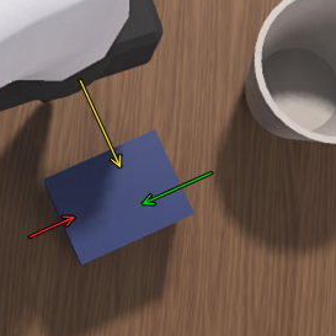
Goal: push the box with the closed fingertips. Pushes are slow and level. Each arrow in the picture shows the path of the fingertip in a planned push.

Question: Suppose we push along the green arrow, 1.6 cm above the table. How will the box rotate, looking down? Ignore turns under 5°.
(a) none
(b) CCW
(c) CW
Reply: c
